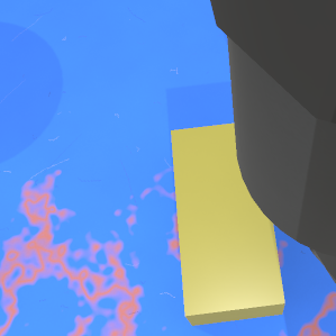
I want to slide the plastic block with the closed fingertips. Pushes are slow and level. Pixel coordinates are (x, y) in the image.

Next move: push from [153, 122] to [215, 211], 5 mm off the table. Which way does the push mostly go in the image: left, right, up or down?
down

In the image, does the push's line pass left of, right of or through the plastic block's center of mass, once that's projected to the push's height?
Through it

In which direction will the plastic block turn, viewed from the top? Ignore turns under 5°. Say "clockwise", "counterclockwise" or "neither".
neither
